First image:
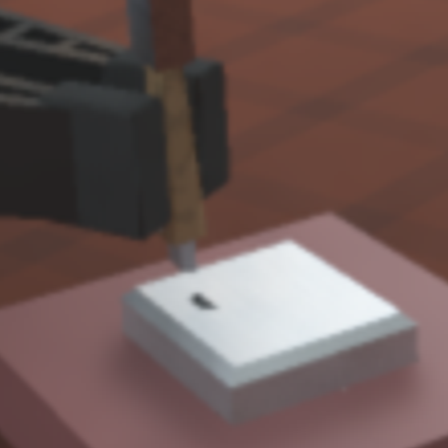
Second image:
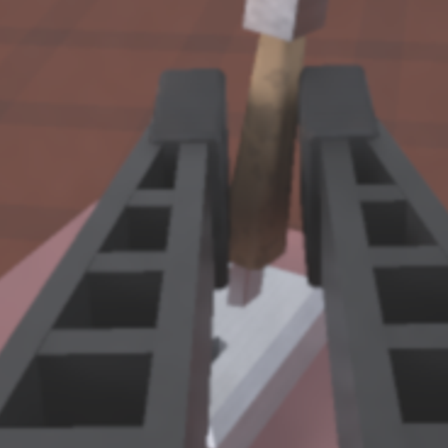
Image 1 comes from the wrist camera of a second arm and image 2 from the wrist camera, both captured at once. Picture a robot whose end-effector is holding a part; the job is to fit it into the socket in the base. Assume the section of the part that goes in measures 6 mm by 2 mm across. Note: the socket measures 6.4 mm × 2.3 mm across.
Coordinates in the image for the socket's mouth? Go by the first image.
(201, 302)
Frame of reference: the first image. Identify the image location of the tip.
(181, 264)
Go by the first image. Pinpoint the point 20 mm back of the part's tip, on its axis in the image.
(170, 142)
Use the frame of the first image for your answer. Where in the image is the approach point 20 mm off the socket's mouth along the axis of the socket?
(193, 173)
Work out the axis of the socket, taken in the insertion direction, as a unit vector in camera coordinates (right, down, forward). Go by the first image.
[0.05, 0.96, 0.29]
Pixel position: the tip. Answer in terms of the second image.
(245, 298)
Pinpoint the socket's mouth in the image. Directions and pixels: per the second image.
(211, 353)
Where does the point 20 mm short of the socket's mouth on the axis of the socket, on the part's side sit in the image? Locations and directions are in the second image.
(203, 209)
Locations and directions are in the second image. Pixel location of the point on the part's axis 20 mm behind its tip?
(268, 141)
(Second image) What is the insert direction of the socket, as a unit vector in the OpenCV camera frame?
[0.05, 0.93, 0.38]
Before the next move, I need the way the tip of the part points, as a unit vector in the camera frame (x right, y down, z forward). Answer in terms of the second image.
[-0.11, 0.95, 0.30]
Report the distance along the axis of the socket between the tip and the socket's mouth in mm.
8 mm
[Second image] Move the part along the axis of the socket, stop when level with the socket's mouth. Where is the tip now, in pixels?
(247, 353)
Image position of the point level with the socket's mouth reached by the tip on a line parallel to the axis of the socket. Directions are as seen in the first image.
(184, 315)
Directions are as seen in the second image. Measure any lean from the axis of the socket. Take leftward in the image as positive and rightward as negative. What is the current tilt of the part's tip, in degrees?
9°
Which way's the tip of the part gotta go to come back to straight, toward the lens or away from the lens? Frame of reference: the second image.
Away
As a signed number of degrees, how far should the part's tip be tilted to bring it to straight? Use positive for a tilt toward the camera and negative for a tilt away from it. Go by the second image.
-4°
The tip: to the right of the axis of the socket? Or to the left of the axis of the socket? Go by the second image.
Right
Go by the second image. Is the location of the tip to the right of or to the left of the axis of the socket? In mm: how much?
4 mm right
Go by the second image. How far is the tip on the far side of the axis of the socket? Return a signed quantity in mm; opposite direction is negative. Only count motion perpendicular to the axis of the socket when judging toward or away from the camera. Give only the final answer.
0
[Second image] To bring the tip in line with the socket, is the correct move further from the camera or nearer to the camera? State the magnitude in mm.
0 mm
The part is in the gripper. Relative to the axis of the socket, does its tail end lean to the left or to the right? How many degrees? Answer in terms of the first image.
1 deg left
